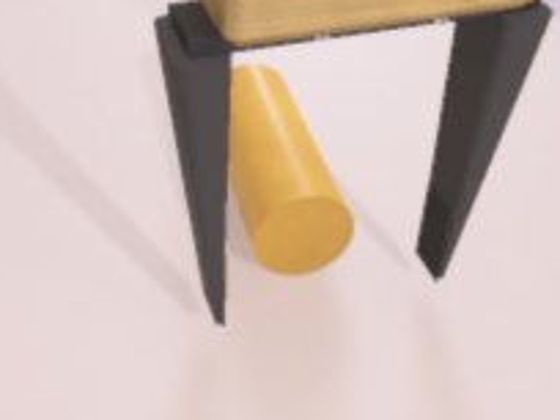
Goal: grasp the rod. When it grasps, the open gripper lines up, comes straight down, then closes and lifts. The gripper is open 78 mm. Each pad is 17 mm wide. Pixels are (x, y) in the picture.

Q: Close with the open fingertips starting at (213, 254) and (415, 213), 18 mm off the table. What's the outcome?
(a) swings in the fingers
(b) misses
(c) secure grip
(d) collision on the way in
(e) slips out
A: c
